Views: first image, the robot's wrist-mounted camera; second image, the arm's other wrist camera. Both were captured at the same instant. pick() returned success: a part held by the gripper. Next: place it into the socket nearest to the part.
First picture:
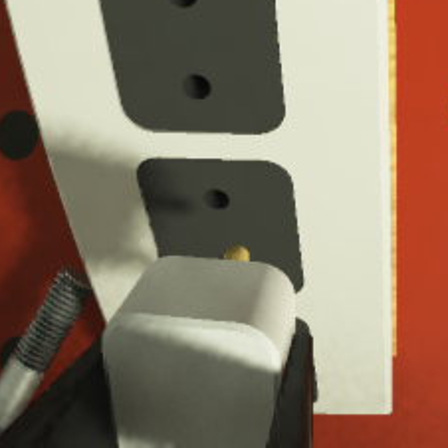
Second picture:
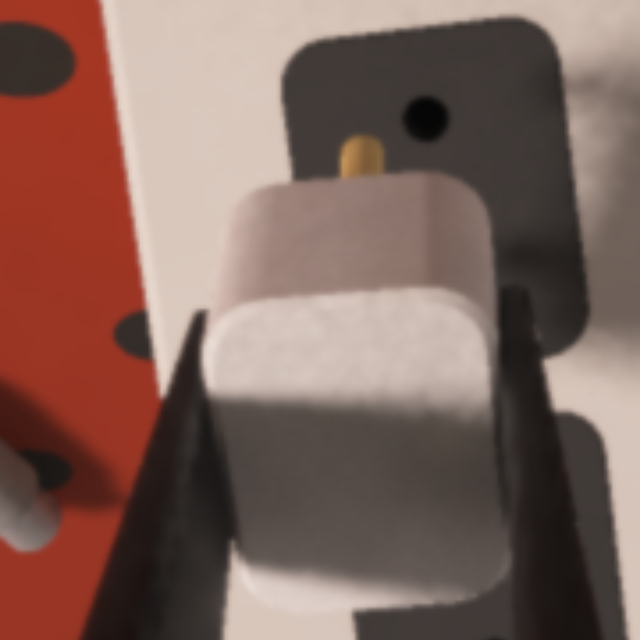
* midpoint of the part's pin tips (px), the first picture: (239, 299)
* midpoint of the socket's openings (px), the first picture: (222, 232)
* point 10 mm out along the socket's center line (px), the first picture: (214, 266)
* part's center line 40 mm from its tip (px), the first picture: (194, 419)
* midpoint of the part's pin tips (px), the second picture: (372, 230)
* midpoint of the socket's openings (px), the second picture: (436, 200)
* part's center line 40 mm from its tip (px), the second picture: (363, 457)
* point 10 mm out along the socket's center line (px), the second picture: (434, 212)
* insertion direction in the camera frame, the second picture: [-0.03, -0.14, 0.99]
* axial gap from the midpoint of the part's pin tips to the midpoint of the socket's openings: 18.5 mm
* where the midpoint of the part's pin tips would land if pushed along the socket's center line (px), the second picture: (380, 207)
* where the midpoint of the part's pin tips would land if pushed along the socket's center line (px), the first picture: (252, 234)
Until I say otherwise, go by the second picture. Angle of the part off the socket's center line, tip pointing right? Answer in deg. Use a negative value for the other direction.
-1
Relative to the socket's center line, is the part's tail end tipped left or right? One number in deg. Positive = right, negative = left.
+1
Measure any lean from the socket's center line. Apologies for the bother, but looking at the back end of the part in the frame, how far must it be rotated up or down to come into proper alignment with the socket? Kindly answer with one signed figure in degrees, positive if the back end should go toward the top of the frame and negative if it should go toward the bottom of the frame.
+22°
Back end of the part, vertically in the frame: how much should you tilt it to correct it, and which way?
22°, up
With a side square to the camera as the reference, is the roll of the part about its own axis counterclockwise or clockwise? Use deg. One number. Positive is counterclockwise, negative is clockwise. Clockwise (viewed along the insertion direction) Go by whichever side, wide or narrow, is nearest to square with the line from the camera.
+8
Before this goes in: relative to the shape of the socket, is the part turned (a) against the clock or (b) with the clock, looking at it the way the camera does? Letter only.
b
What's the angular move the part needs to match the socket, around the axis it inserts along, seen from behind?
2 degrees counterclockwise
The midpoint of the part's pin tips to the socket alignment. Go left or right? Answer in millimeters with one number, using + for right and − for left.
+6.4
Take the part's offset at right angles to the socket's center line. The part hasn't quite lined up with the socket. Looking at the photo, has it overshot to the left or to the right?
It has overshot to the left.
